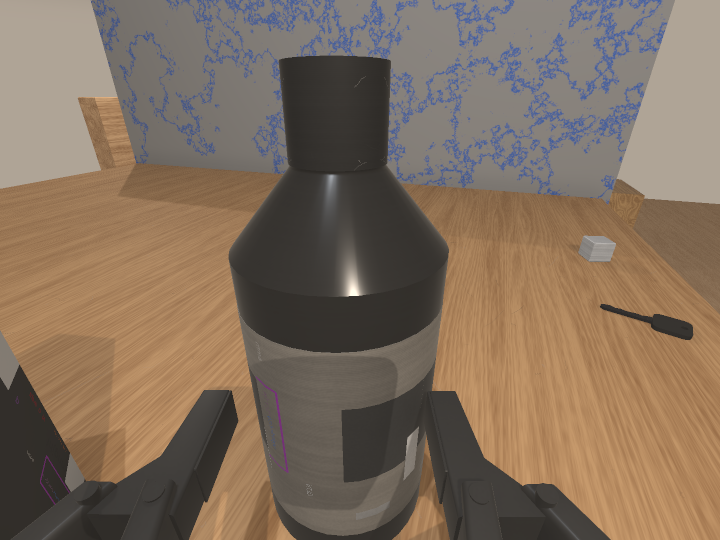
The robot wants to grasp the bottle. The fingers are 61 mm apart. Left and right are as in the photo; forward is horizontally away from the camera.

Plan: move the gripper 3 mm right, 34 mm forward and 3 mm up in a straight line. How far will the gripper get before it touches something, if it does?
About 4 mm
